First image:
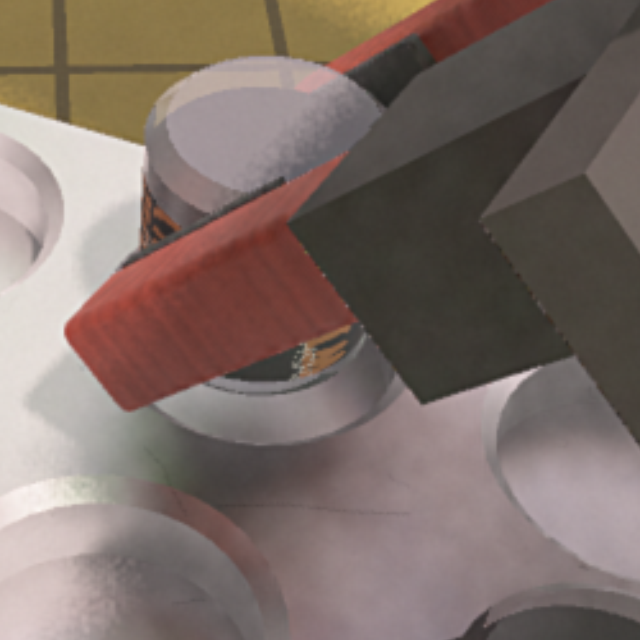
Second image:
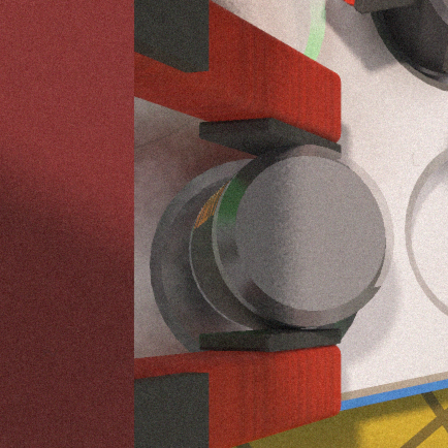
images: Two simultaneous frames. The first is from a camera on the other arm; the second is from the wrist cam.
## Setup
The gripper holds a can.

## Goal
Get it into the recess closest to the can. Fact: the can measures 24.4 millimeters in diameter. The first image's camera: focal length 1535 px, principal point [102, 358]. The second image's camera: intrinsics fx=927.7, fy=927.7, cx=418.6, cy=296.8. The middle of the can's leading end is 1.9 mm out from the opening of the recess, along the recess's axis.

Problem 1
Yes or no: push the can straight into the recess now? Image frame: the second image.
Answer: Yes. It's lined up and straight, so slide it straight in.
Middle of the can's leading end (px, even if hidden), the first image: [251, 320]
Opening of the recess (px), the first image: [259, 321]
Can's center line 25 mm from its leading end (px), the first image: [273, 140]
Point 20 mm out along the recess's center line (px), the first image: [276, 179]
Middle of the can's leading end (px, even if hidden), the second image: [265, 254]
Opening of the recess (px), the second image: [262, 267]
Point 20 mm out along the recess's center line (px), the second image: [297, 258]
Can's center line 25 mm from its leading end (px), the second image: [308, 234]
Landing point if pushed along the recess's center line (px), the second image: [263, 255]
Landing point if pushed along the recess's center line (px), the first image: [249, 332]
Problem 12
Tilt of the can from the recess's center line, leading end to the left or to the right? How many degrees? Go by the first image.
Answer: Left, 0.2°
